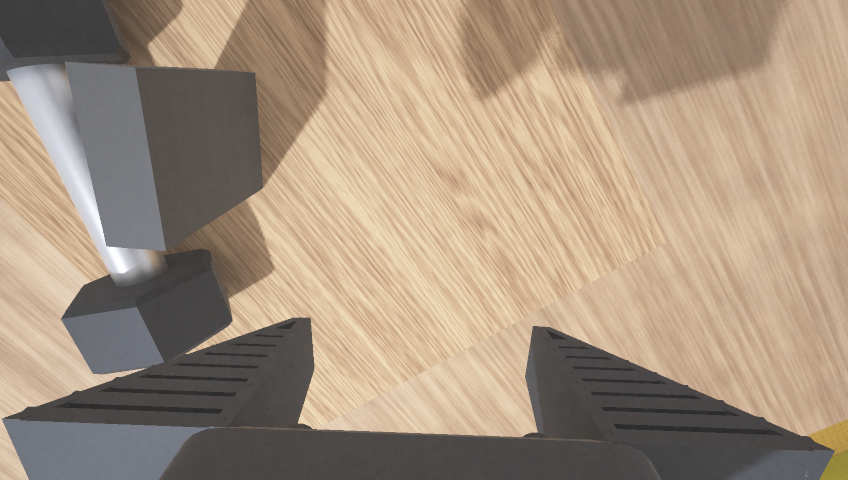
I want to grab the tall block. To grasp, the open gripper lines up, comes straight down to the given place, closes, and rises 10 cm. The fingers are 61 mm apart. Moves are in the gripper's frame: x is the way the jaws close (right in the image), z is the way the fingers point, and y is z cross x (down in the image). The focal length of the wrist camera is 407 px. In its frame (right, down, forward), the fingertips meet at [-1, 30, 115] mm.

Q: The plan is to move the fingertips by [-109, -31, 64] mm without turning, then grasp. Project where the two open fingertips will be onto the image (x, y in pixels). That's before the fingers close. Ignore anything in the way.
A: [79, 173] and [231, 179]

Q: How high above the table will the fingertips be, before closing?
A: 59 mm

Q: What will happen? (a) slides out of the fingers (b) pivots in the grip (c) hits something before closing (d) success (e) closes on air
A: d

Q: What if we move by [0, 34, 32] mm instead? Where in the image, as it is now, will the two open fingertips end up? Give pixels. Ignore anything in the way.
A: [340, 367] and [498, 373]

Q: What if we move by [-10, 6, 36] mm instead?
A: [314, 295] and [478, 302]

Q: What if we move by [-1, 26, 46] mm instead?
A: [344, 329] and [492, 335]

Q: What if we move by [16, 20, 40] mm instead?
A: [385, 325] and [541, 331]

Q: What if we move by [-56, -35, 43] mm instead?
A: [178, 179] and [353, 186]

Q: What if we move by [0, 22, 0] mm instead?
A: [317, 405] and [519, 412]

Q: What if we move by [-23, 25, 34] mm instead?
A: [280, 343] and [439, 349]

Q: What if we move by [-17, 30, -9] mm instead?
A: [252, 448] and [463, 456]
